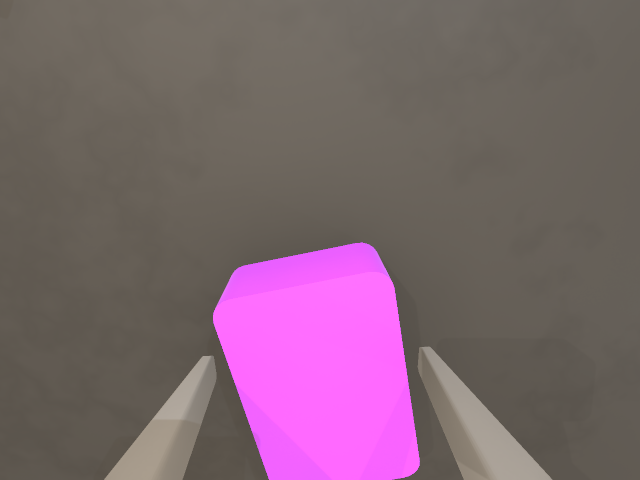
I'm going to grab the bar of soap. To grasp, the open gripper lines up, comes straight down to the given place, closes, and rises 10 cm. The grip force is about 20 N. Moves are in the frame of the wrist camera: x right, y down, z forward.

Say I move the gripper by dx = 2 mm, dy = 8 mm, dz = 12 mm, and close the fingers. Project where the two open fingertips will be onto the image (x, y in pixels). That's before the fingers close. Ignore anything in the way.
[230, 374] and [414, 366]

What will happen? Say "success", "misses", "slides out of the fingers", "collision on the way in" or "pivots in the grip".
success
